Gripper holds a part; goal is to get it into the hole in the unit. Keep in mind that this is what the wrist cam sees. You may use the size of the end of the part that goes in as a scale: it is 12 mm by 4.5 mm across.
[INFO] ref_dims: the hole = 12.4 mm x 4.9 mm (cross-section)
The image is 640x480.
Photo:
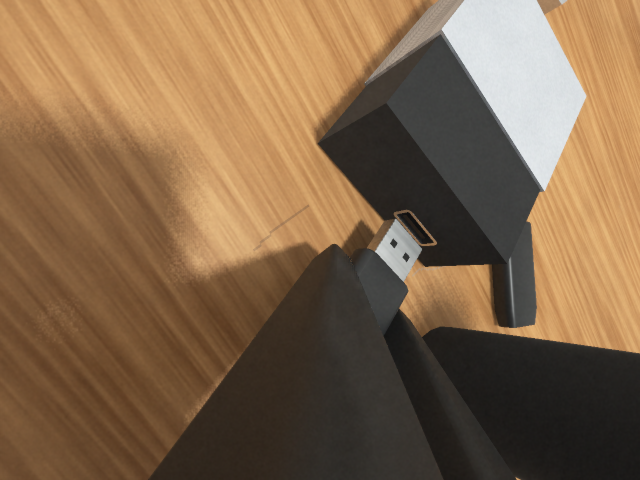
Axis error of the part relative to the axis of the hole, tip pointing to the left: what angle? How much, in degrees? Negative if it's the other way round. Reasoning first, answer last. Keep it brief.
Tip at (403, 234)
10 mm back along its center line: (386, 263)
If it were straight, that would be at (385, 263)
The difference has a component of 0.1 px to the right
At about 4.03 px/mm, that's 0.1 / 4.03 = 0.0 mm
Its tail end leans asin(0.0 / 10) = 0° that way
=> 0

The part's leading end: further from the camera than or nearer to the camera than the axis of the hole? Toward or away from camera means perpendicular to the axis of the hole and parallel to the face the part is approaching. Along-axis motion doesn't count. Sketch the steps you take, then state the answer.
Tip at (403, 234), hole at (415, 228)
Gap along the axis ≈ 6.3 mm
Pushed straight in, it lands at (414, 217)
Its miss has a component of 9.0 px nearer to the camera
Scale that way ≈ 2.08 px/mm
Offset = 9.0 / 2.08 = 4.3 mm
=> nearer

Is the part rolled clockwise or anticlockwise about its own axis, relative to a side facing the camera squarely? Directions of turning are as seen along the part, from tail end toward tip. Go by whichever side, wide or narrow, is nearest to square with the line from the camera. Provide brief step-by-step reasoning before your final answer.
Across its tip, its midline runs from (390, 219) to (416, 249)
Square to the camera, that would run from (383, 223) to (424, 246)
So it's rolled about 33° clockwise
=> clockwise
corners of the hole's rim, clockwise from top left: (395, 214), (408, 211), (434, 242), (421, 244)
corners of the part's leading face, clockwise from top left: (384, 220), (396, 217), (423, 249), (410, 250)
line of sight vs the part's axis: 58°
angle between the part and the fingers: 46°
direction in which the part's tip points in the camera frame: [0.54, -0.74, 0.39]
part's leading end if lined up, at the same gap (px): (405, 245)
